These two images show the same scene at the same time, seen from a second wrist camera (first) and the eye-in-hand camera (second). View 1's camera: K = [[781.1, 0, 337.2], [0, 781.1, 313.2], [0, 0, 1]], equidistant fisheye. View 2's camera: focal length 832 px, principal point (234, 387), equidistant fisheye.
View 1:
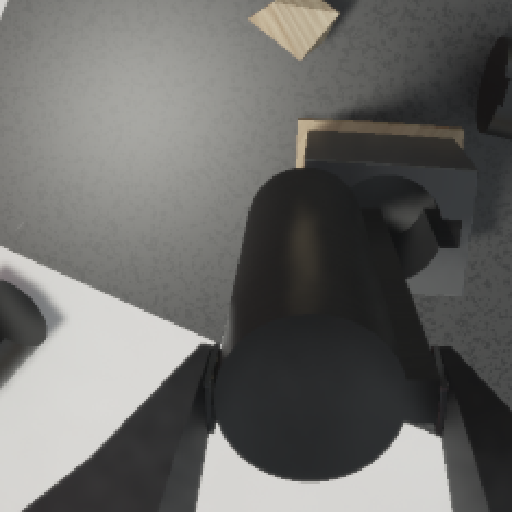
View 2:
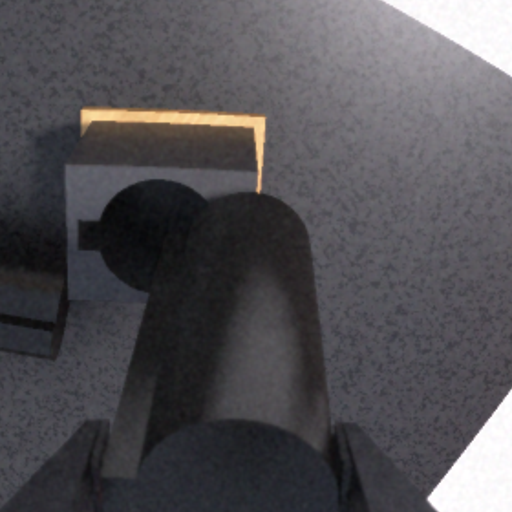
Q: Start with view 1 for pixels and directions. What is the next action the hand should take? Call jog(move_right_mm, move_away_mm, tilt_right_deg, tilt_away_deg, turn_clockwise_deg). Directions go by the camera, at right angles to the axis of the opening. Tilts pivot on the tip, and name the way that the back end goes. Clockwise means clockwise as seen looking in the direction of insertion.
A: jog(25.2, 4.9, -2, 0, 2)
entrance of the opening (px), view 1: (386, 230)
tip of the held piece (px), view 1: (304, 222)
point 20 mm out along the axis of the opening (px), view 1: (391, 251)
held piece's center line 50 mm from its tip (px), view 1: (306, 281)
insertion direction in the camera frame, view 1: [-0.01, -0.41, 0.91]
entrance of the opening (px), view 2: (159, 238)
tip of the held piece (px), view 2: (248, 250)
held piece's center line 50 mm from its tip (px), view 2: (244, 334)
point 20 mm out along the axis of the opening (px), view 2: (153, 266)
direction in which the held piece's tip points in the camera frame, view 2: [0.04, -0.54, 0.84]
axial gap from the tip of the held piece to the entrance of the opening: 2 mm
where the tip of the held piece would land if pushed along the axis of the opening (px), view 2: (248, 247)
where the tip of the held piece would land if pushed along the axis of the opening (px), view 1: (305, 221)
